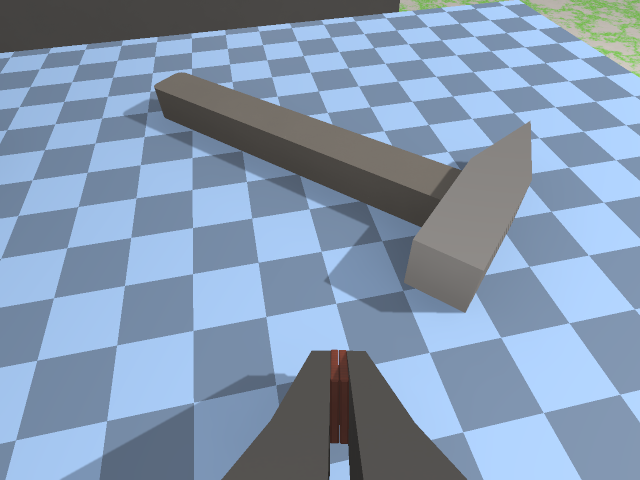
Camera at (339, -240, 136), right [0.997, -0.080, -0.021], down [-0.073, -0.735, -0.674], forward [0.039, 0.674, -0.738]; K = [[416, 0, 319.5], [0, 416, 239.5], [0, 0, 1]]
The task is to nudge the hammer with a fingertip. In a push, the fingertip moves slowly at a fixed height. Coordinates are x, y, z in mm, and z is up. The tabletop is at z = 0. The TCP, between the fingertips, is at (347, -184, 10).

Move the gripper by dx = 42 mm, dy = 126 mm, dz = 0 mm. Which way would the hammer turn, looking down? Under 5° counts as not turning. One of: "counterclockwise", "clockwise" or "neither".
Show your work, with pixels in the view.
The push goes from (338, 376) to (391, 140).
In the view, it goes mostly up.
The center of mass is at (453, 203). Projected to the push's height, it's at (452, 208).
The push's line passes left of the center of mass.
Pushing up, left of the center of mass, turns it clockwise.
Answer: clockwise
